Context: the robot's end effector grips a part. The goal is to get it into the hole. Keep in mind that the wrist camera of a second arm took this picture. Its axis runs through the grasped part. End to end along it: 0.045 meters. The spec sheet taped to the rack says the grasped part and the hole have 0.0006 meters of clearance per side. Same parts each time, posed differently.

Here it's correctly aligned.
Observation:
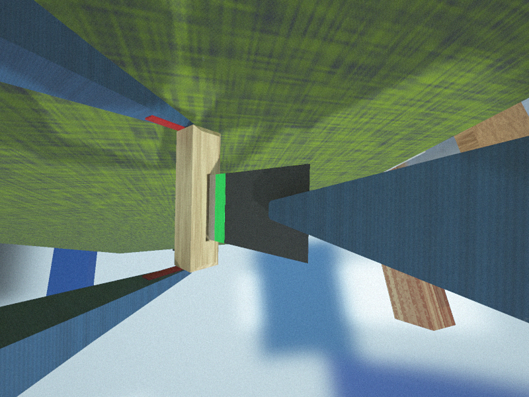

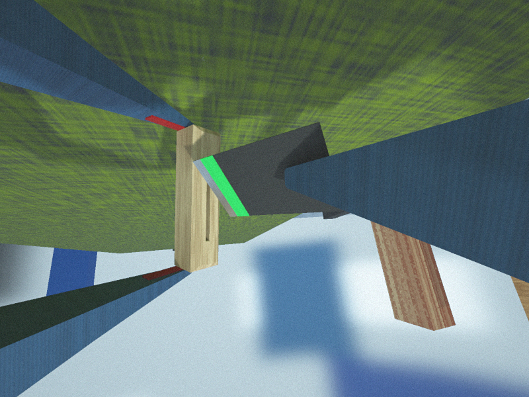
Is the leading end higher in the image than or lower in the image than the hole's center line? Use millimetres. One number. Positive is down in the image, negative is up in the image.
-6.4
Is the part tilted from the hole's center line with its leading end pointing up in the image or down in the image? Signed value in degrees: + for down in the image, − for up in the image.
6
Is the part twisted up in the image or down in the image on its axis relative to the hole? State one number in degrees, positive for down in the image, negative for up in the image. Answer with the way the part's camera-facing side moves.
41
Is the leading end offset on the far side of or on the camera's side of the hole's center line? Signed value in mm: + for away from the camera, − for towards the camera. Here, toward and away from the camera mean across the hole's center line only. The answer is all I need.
-2.8
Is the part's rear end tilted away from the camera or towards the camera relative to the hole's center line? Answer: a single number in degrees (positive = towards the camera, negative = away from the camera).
-6
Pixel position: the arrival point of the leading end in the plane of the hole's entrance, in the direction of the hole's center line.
[202, 191]

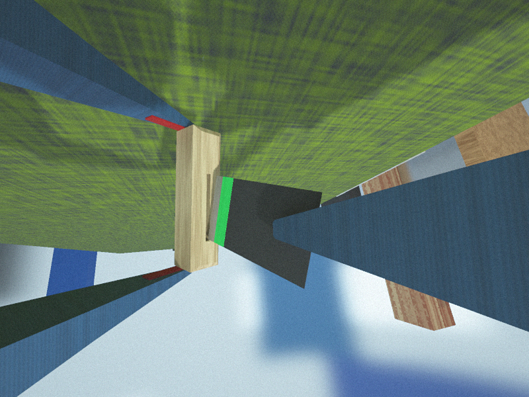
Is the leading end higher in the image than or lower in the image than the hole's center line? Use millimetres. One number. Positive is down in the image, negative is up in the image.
0.1
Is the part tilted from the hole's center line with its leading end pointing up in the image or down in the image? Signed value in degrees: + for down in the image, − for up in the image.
-9
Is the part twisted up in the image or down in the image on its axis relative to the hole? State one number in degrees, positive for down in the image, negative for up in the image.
-1
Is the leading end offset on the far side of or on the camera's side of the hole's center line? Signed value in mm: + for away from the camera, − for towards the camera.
0.4
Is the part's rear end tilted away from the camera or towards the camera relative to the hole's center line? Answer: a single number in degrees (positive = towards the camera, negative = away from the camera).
-1
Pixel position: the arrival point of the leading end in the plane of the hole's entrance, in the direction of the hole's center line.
[209, 207]

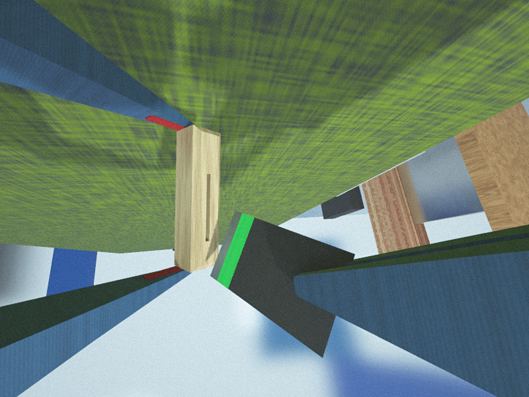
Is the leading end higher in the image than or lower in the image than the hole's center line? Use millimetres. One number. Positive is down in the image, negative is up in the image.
12.9
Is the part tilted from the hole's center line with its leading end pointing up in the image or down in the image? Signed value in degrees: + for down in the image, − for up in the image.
-11
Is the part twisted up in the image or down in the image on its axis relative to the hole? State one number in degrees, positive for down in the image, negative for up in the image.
-17
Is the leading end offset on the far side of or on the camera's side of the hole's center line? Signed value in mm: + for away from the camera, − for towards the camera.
3.1
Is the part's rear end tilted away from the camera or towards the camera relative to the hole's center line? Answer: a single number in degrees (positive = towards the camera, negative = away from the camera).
-5
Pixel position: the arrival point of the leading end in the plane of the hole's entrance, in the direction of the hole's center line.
[209, 239]

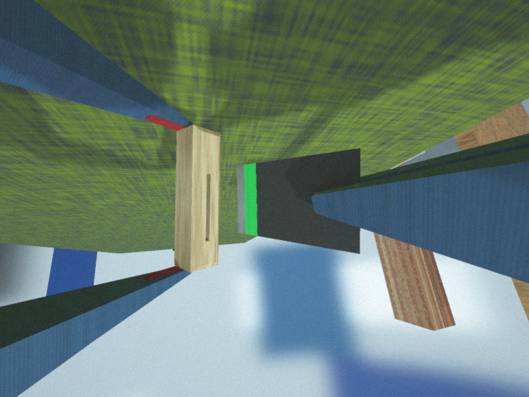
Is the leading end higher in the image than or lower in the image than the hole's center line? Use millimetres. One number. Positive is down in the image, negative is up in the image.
-3.5
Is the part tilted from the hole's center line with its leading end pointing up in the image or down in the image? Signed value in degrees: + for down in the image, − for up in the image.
0
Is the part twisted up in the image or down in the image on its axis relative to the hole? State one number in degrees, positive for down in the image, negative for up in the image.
4
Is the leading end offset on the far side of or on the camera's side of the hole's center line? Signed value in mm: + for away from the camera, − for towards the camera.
5.3
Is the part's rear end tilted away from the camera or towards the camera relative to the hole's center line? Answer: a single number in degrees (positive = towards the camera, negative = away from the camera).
0
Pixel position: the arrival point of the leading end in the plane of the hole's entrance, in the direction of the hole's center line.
[219, 199]

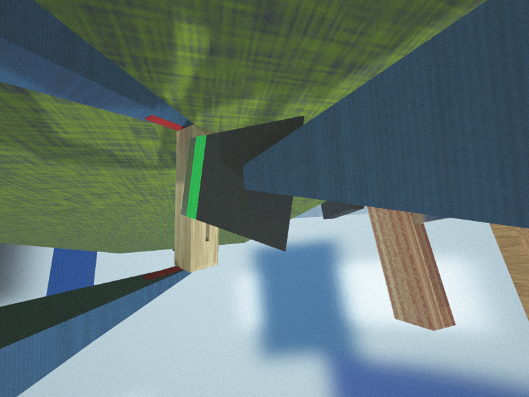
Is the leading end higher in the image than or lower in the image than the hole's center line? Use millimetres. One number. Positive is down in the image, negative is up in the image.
-11.6
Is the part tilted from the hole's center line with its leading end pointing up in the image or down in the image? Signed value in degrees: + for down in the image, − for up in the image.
-6
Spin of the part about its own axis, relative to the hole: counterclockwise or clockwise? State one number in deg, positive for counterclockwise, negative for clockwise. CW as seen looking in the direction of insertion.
-3
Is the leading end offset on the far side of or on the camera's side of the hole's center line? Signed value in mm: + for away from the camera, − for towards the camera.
-12.6
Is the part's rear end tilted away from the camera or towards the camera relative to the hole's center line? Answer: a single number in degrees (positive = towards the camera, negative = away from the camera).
3
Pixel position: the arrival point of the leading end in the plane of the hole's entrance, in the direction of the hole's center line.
[178, 177]

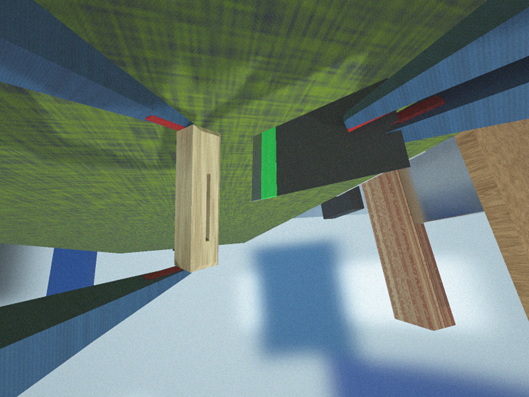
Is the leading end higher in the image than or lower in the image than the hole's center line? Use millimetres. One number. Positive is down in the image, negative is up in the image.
-14.8
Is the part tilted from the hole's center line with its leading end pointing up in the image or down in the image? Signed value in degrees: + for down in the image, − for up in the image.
10
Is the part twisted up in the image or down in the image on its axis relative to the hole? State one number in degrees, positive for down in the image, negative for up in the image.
-15
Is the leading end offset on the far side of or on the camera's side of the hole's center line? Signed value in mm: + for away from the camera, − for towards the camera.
6.2
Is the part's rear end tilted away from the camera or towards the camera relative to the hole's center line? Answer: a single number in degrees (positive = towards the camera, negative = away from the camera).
-8
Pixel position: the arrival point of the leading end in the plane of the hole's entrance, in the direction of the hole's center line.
[218, 171]

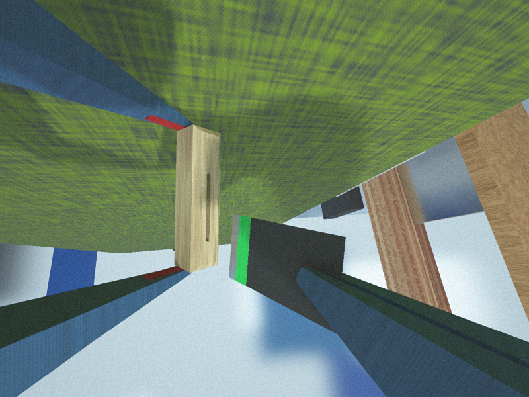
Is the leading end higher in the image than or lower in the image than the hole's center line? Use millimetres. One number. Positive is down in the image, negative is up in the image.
14.0
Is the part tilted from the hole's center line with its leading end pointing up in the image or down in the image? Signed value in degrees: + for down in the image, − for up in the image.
-4
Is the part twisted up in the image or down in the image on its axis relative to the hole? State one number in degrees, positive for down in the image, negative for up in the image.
0
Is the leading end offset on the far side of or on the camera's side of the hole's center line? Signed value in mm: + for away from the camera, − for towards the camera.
9.4
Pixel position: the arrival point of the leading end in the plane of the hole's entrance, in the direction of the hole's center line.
[220, 242]
